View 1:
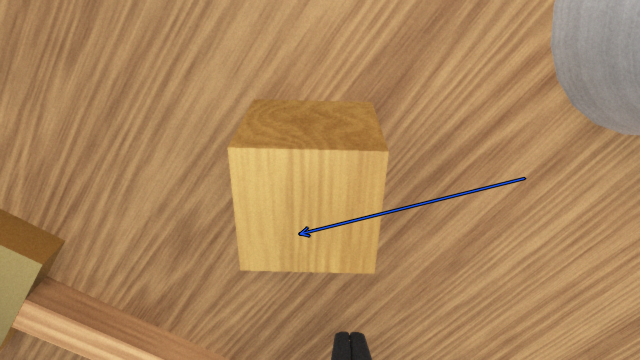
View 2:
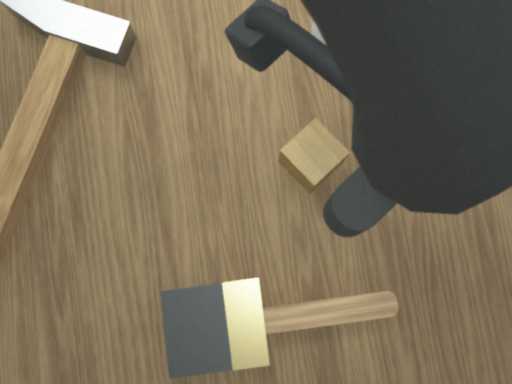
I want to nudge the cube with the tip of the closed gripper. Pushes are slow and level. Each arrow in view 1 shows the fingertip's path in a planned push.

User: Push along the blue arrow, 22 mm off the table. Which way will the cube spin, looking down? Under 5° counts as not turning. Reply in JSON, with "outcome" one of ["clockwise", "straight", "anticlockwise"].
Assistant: {"outcome": "clockwise"}
